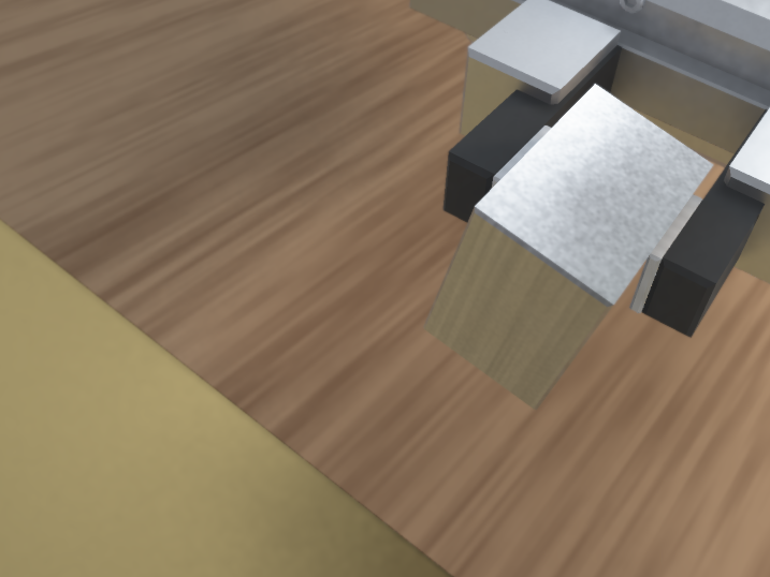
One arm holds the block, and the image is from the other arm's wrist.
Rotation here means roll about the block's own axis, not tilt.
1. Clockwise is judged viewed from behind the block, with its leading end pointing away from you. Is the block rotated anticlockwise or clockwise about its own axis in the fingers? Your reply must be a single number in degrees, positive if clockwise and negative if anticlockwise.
-12
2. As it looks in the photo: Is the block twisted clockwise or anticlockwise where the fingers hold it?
clockwise
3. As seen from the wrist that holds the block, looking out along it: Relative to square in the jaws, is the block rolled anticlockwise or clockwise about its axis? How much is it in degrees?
12° anticlockwise
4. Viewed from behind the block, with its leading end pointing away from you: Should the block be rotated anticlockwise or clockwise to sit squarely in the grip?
clockwise
